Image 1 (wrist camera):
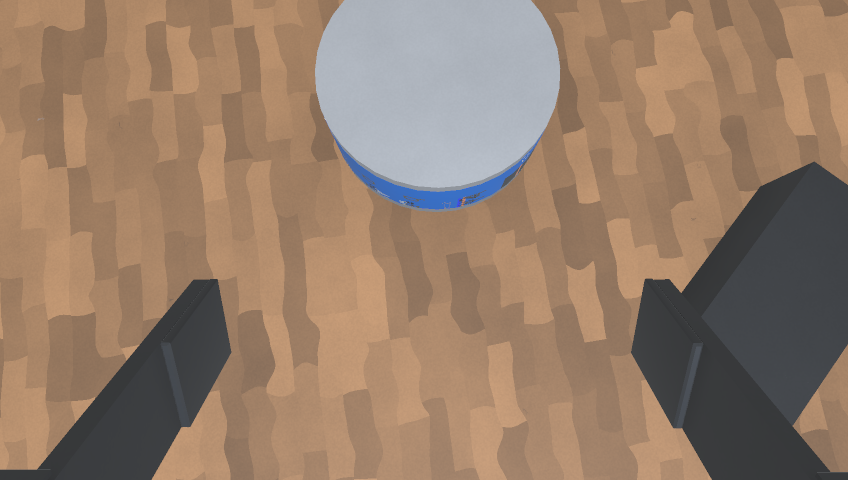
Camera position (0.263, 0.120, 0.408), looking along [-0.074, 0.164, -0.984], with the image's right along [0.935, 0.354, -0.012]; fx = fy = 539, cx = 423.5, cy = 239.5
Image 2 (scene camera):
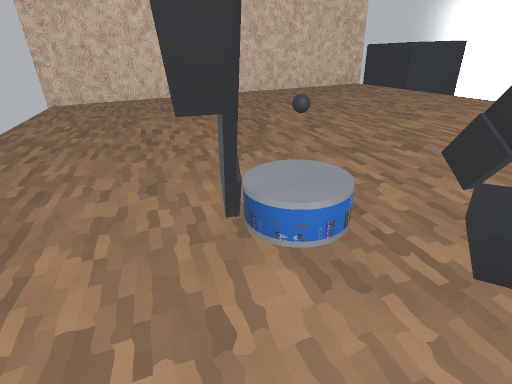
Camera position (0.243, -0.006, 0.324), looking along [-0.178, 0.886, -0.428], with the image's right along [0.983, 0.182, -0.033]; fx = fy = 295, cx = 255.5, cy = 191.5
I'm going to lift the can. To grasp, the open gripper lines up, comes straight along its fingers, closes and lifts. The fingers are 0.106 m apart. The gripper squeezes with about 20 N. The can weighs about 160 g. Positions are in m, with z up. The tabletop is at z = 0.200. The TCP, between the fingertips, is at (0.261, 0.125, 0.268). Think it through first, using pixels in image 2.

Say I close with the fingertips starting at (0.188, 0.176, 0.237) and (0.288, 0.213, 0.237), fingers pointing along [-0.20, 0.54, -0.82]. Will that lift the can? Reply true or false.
Open fingertips: (230, 188) and (370, 174)
Their height above the table: 0.037 m
Way in: clear.
The fingers overlap it by 0.005 m from their tips.
They meet a corner or a slope.
That's too steep for friction to hold.
Answer: false
